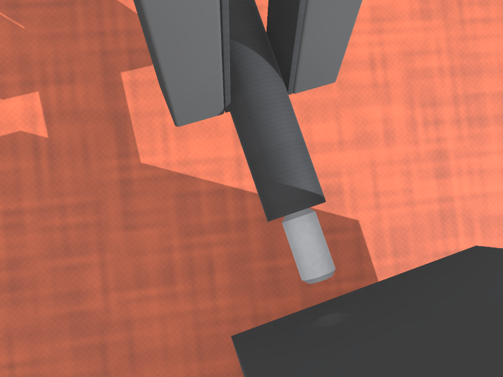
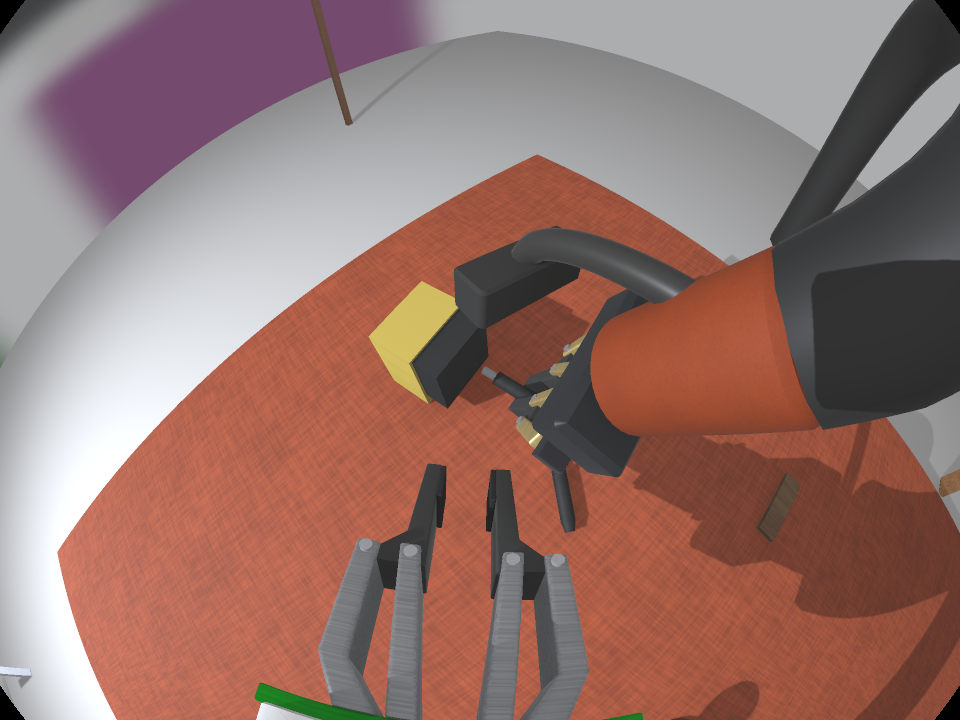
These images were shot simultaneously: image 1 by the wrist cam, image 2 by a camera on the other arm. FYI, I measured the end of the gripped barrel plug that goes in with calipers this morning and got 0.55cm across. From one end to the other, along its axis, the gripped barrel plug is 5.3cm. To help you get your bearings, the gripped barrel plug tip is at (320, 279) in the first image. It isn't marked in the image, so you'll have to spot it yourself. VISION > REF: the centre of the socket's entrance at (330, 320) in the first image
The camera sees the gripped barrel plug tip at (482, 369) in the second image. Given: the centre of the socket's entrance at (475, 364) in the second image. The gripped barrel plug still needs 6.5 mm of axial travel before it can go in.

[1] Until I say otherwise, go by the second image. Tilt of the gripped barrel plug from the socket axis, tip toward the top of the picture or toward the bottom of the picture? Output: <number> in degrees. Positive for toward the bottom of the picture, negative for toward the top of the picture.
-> -1

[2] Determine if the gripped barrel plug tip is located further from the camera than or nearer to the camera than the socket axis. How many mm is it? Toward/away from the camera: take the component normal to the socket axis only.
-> Nearer, 1 mm

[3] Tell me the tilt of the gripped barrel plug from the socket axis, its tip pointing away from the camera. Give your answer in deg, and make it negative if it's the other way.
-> -4
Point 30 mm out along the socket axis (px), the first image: (270, 136)
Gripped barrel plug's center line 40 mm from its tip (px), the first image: (237, 41)
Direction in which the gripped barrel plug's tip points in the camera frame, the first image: [0.32, 0.94, -0.08]
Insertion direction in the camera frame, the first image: [0.31, 0.95, -0.01]
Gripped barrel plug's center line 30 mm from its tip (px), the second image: (520, 392)
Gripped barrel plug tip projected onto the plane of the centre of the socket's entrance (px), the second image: (474, 364)
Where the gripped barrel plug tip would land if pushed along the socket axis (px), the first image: (333, 319)
